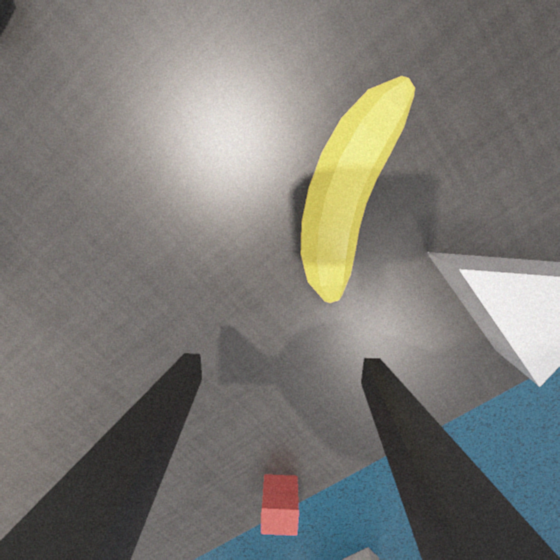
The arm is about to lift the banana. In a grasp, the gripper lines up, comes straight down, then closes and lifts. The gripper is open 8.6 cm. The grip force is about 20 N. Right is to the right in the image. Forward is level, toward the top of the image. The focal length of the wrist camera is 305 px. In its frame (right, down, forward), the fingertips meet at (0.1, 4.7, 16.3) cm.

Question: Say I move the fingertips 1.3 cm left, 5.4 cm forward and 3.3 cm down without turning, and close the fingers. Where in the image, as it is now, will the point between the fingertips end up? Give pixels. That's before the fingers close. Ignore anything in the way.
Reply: (259, 254)

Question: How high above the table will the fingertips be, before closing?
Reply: 1.6 cm

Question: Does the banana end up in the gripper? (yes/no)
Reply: no
